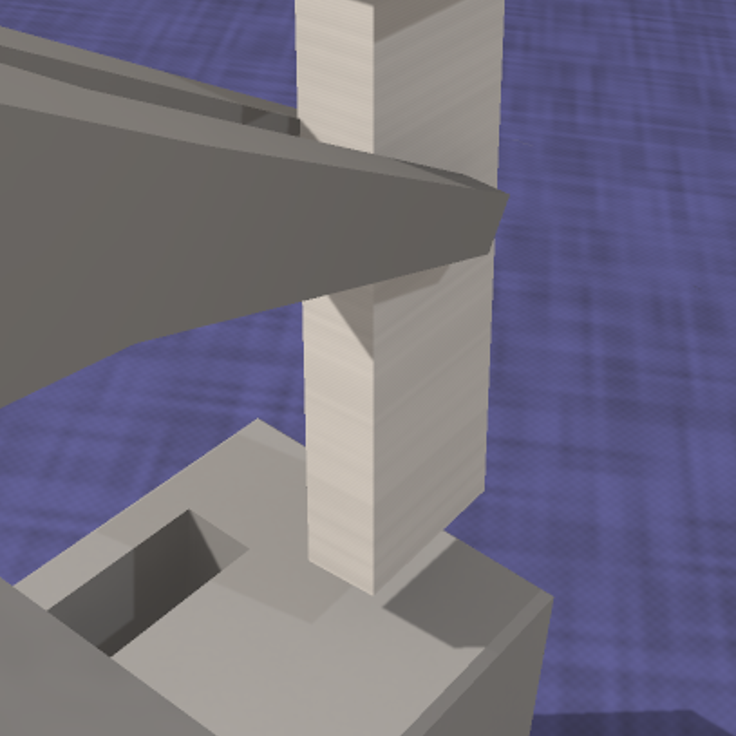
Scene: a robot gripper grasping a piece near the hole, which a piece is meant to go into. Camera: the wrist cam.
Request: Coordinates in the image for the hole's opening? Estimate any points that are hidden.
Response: (149, 580)
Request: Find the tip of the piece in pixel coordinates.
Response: (399, 524)
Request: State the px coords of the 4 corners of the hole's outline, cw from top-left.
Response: (40, 615), (188, 508), (249, 549), (103, 663)
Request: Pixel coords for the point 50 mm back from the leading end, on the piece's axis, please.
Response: (404, 84)
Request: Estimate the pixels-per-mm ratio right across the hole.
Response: 10.0
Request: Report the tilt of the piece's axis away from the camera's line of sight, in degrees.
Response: 49°
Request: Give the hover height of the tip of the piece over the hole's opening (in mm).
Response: 7 mm
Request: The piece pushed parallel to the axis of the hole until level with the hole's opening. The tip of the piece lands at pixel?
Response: (394, 573)
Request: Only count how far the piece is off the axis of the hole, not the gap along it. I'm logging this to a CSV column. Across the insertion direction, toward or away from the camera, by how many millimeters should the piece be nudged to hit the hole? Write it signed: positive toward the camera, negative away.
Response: 1
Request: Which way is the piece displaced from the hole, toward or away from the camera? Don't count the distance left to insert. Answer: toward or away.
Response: away
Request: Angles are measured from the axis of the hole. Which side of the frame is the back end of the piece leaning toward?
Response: Left
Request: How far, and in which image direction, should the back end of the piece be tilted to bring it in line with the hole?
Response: 4° to the right
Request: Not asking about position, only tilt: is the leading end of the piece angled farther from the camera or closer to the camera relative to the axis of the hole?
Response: closer
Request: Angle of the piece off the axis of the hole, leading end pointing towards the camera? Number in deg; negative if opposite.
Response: 2
